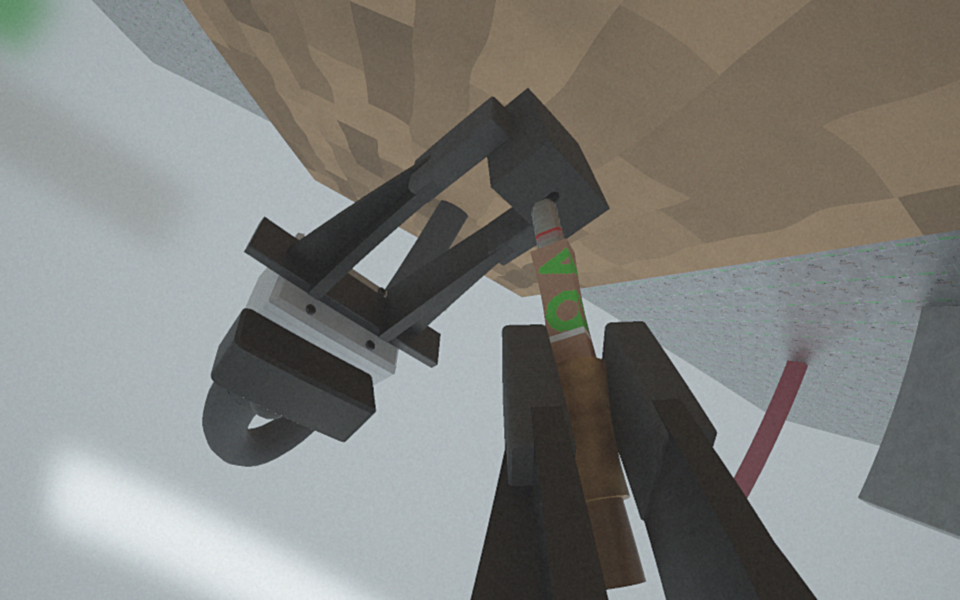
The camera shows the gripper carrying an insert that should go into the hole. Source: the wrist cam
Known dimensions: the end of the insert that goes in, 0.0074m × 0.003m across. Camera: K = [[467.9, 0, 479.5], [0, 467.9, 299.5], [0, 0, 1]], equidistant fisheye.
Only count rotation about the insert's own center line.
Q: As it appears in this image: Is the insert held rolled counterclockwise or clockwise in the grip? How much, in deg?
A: 27° counterclockwise
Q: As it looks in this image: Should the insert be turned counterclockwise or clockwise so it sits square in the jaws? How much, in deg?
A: 27° clockwise
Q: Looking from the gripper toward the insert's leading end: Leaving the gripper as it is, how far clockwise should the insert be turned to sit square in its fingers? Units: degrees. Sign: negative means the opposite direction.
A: 27
